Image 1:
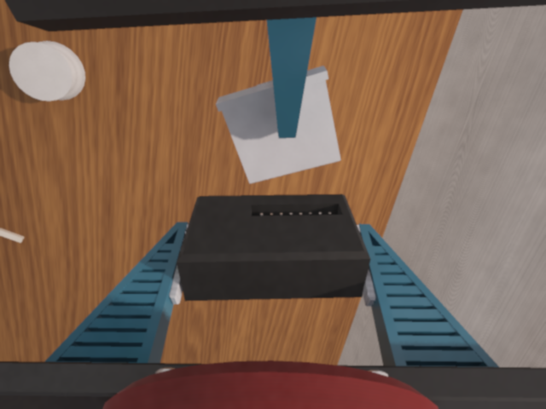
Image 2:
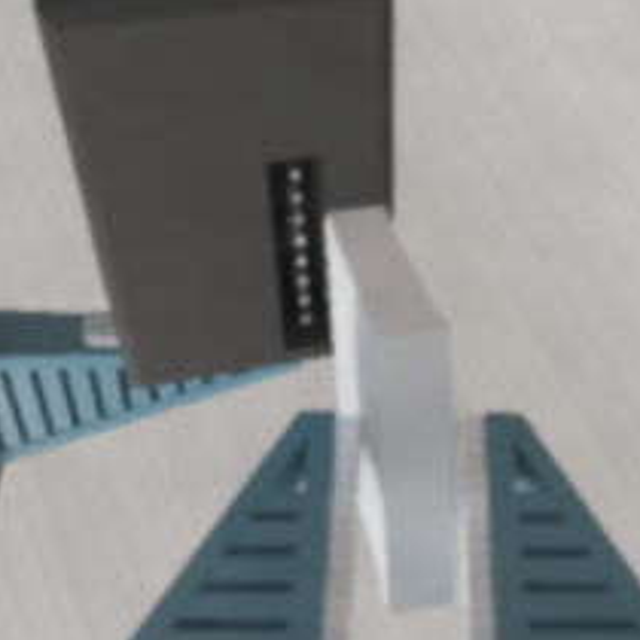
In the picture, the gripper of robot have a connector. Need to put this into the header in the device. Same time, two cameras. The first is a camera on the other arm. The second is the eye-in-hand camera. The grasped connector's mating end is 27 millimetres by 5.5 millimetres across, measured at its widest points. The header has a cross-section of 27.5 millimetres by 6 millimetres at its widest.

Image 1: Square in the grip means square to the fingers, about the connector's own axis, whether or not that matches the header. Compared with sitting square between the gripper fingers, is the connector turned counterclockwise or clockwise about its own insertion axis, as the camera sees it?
Counterclockwise

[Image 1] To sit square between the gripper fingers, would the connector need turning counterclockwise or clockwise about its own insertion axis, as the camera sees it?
Clockwise

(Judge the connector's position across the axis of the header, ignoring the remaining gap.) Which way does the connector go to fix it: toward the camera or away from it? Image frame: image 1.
Toward the camera, 3.6 mm.

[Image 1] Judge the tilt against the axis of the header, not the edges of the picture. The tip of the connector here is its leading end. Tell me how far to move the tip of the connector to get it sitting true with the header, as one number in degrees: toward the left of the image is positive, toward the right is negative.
16°

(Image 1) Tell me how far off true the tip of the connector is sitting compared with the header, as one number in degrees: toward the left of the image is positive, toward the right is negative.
-16°

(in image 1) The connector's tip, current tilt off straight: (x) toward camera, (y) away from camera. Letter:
y

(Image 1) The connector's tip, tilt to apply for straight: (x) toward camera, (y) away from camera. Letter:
x

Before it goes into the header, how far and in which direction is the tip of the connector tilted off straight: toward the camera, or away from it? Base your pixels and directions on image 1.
2° away from the camera

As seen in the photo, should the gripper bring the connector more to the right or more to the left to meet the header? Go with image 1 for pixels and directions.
It should bring it more to the right.

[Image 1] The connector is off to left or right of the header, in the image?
Left

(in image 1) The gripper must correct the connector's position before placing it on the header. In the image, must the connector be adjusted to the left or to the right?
To the right
